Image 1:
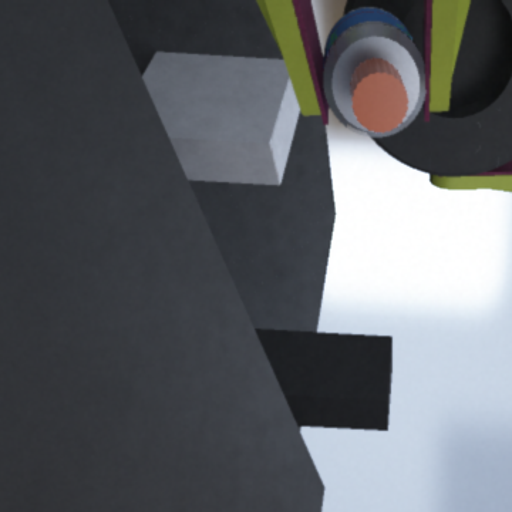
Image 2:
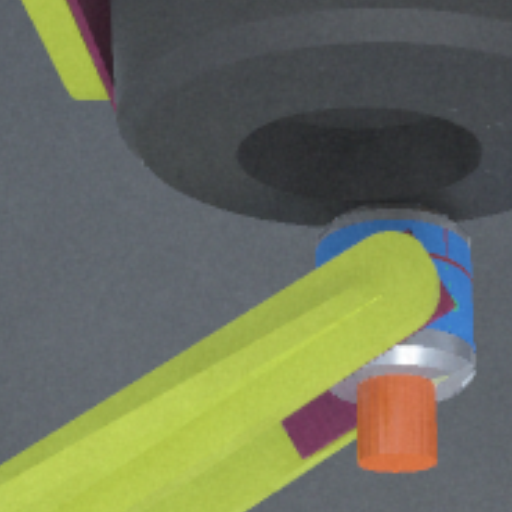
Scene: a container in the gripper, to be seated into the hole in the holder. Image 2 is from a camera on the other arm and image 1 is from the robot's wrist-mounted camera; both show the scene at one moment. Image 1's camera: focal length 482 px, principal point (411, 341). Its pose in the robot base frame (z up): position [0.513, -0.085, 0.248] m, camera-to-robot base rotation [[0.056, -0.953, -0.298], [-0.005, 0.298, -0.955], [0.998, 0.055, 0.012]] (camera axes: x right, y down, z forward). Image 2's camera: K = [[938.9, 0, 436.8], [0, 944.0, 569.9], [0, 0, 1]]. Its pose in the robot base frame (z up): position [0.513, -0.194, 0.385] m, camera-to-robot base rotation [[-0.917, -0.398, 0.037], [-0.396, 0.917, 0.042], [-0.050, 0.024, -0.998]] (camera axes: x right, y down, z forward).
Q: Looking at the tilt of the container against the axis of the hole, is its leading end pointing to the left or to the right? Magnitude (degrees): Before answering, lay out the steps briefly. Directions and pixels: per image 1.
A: Leading end at (369, 60)
30 mm back along its center line: (378, 94)
If it were straight, that would be at (352, 93)
The difference has a component of 24.8 px to the right
At about 4.39 px/mm, that's 24.8 / 4.39 = 5.6 mm
Its rear end leans asin(5.6 / 30) = 11° that way, so its leading end points to the left
Answer: left, 11°

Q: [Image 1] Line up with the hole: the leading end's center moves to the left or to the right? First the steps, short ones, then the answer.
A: Leading end at (369, 60), hole at (456, 55)
Gap along the axis ≈ 3.3 mm
Pushed straight in, it lands at (371, 57)
Its miss has a component of 85.4 px to the left
Scale that way ≈ 3.63 px/mm
Offset = 85.4 / 3.63 = 23.5 mm
Answer: right

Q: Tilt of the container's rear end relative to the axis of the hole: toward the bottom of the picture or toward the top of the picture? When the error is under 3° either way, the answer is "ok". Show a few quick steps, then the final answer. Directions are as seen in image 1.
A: Leading end at (369, 60)
30 mm back along its center line: (378, 94)
If it were straight, that would be at (352, 93)
The difference has a component of 1.3 px toward the bottom of the picture
At about 4.79 px/mm, that's 1.3 / 4.79 = 0.3 mm
Its rear end leans asin(0.3 / 30) = 1° that way, so its leading end points toward the top of the picture
Answer: ok

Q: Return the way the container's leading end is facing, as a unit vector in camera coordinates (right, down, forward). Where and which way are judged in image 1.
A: [-0.12, -0.68, 0.72]

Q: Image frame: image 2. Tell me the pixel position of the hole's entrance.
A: (361, 160)

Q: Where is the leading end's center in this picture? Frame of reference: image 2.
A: (392, 236)

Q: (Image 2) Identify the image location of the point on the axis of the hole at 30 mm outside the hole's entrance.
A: (370, 387)

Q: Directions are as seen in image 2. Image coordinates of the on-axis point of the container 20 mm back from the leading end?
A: (395, 357)

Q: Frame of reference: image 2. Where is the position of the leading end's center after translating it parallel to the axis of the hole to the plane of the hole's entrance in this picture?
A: (391, 214)

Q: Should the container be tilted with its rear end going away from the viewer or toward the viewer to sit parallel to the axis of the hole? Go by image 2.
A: away

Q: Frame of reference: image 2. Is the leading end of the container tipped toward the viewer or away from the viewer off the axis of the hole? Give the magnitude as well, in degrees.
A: away, 11°

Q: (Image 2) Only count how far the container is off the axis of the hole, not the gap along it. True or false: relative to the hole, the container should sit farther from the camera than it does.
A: False
